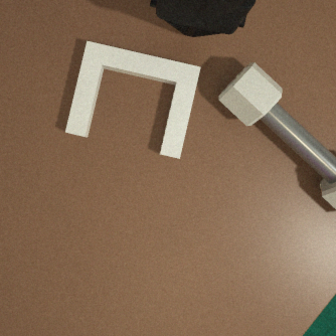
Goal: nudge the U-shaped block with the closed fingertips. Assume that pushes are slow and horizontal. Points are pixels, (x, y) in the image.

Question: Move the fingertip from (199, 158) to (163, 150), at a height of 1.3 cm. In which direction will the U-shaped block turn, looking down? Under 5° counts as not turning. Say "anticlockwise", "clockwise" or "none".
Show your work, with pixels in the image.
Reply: In the image, it goes mostly left.
The center of mass is at (135, 90).
The push's line passes below the center of mass.
Pushing left, below the center of mass, turns it clockwise.
Answer: clockwise
